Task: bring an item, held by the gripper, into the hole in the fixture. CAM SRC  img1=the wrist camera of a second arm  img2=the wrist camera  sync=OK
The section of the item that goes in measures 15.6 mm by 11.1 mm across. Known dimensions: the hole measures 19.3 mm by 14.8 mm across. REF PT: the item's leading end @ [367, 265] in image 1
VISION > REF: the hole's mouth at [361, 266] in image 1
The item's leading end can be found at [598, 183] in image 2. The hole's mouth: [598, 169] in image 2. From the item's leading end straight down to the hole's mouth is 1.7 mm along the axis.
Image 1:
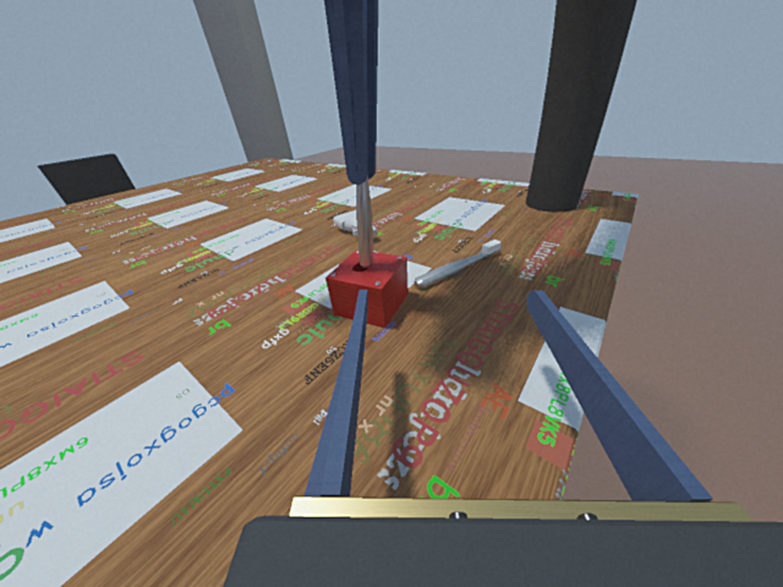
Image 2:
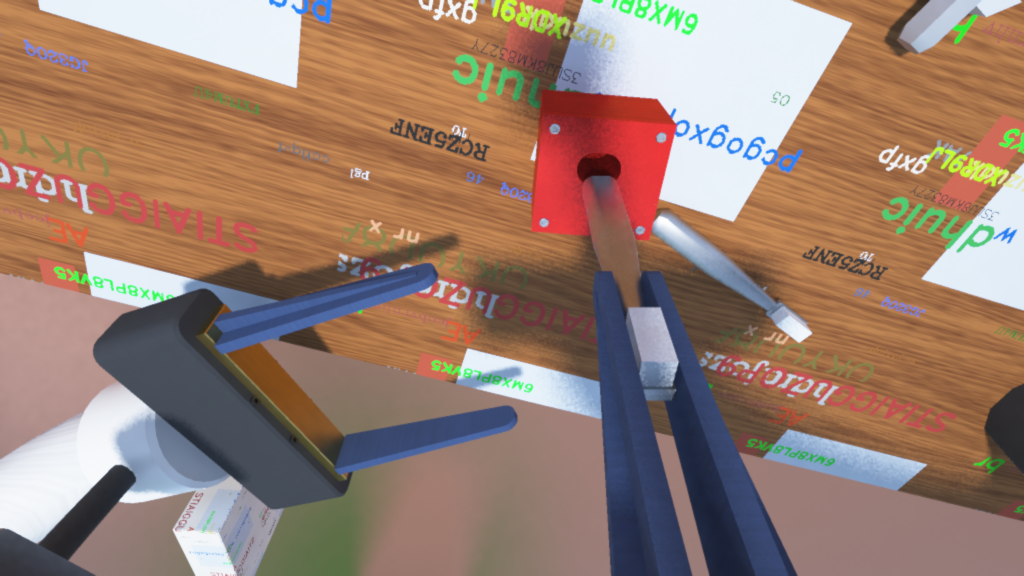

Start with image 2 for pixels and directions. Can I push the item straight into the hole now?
No. Tilt the item's rear end 4° closer to the camera, pivoting on its leading end. Turn it 4° clockwise, as seen from its rear end. Shift the item 1.6 mm right and 5.4 mm closer to the camera. Then push it straight in.
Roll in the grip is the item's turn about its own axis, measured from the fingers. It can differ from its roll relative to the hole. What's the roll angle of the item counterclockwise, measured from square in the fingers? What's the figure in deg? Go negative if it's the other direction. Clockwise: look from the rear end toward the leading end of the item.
0
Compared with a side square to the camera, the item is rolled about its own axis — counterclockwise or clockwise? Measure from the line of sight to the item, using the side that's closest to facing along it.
clockwise
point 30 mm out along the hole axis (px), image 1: [356, 235]
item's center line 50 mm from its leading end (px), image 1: [363, 210]
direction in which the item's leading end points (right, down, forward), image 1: [0.01, 0.80, 0.60]
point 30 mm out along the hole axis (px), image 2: [606, 198]
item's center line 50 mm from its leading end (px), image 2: [614, 245]
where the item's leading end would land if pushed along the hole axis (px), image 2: [598, 181]
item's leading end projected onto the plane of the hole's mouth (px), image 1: [367, 267]
